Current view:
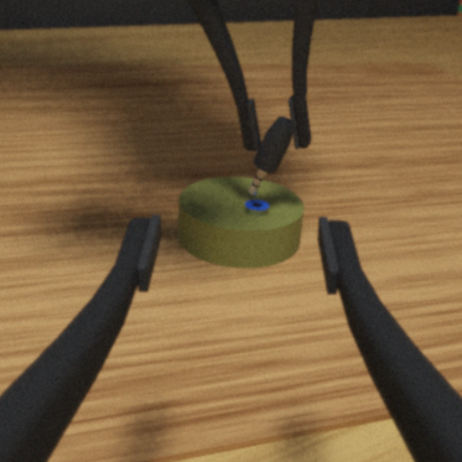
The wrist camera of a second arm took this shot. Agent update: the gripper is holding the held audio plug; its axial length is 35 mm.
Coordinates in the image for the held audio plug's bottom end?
(251, 193)
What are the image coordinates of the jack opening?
(257, 205)
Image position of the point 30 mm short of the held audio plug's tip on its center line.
(281, 131)
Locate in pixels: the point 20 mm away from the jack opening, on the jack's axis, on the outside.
(261, 159)
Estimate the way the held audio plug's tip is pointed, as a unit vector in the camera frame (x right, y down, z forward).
[-0.36, 0.79, 0.50]
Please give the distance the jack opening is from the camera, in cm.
26.9 cm
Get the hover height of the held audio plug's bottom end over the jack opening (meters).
0.0048 m
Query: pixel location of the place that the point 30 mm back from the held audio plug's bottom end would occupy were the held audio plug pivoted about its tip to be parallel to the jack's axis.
(257, 122)
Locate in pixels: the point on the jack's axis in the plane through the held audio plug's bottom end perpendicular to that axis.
(257, 194)
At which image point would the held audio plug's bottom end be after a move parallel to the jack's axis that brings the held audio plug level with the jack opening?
(251, 203)
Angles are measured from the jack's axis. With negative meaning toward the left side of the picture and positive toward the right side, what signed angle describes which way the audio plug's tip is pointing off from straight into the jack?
-18°
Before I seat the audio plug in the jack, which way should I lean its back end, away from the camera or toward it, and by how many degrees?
Away from the camera, by 8 degrees.
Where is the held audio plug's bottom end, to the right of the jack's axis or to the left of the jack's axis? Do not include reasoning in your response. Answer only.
left
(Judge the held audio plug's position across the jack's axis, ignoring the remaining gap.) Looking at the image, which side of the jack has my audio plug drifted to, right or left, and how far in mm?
Left, 2.5 mm
